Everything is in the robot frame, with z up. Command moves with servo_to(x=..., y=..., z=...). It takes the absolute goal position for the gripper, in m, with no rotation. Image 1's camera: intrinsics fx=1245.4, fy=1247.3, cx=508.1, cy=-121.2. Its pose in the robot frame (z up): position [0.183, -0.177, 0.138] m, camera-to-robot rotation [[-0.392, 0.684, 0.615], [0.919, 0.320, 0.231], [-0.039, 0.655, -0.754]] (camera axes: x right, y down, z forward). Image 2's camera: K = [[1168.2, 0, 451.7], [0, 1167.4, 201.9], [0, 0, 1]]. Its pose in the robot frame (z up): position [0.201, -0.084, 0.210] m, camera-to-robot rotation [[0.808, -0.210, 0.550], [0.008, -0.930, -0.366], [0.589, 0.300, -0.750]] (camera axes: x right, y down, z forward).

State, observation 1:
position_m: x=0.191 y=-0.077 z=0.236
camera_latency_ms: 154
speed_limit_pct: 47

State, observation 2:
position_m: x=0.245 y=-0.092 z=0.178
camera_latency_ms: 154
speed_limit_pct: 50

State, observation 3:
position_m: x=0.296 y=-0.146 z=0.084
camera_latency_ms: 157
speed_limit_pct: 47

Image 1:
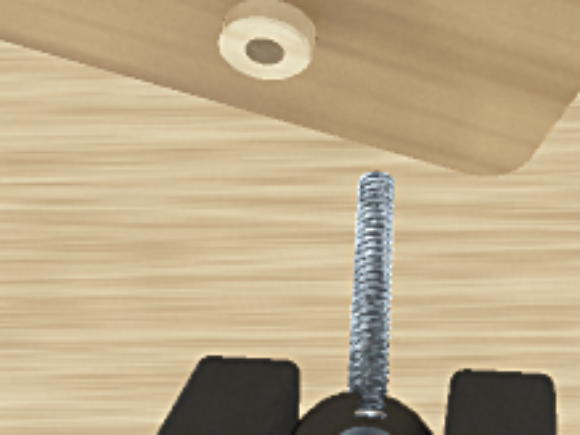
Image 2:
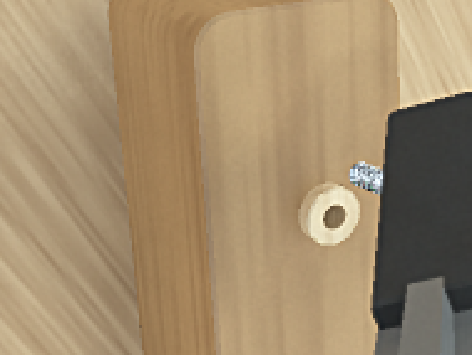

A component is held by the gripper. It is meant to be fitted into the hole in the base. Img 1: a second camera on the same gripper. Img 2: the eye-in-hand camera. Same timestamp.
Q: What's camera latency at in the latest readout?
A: 157 ms

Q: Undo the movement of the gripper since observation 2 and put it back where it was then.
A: servo_to(x=0.245, y=-0.092, z=0.178)
